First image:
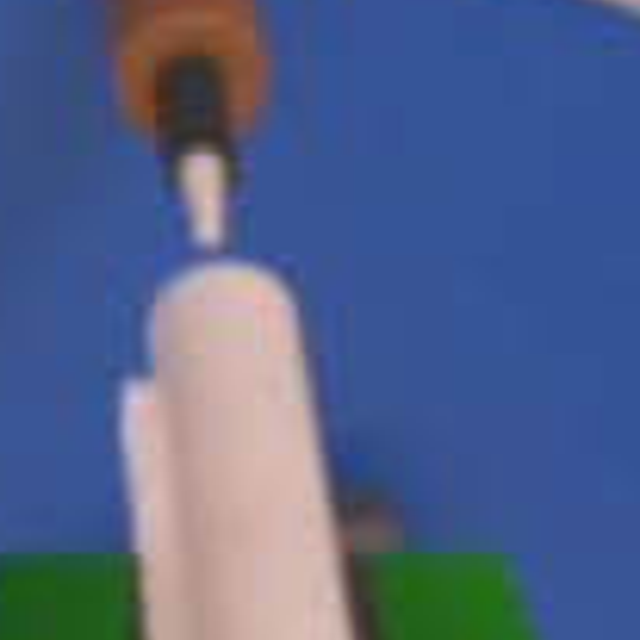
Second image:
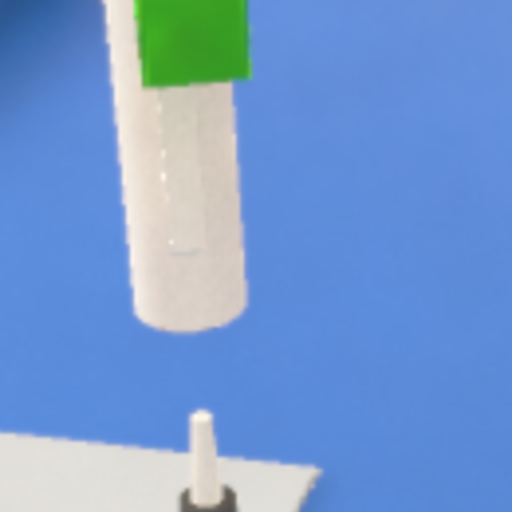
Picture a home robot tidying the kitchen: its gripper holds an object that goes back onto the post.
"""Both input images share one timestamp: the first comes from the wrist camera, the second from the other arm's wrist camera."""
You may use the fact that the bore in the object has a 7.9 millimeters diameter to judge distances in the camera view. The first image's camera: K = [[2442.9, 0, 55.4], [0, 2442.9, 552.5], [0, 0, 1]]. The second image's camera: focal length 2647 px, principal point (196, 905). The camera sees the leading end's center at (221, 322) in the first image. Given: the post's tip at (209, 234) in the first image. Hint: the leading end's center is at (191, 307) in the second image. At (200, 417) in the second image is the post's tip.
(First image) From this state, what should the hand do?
It's lined up and straight, so push it straight on.
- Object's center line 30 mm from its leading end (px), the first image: (259, 596)
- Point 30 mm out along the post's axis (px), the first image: (242, 481)
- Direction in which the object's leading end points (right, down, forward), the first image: [-0.03, -0.65, 0.76]
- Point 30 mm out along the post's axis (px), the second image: (176, 120)
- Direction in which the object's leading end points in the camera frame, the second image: [0.07, 0.76, 0.65]
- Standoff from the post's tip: 12 mm
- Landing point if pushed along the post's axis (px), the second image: (199, 417)
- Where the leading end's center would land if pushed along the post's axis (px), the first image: (209, 233)
